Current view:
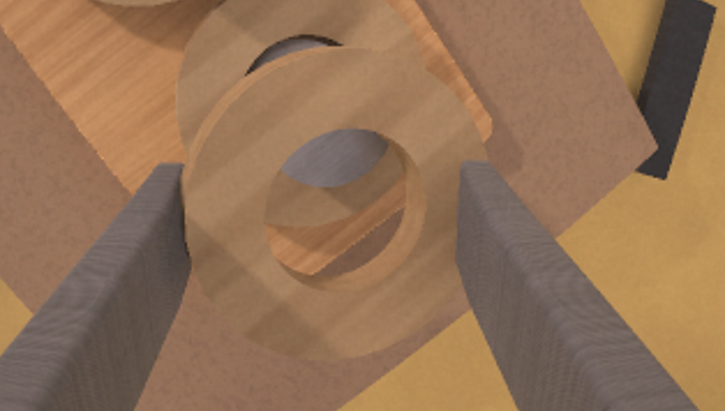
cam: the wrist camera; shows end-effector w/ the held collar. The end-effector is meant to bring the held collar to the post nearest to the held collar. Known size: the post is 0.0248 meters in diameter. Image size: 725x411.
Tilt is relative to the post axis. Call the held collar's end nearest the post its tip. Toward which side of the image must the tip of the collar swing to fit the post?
Right
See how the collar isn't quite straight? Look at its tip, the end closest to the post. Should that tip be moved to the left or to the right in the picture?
Right
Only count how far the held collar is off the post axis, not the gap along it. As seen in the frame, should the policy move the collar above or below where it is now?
Above
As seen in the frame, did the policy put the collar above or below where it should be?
Below
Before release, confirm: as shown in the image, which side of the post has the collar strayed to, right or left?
Left
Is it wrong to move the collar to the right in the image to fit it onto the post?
No
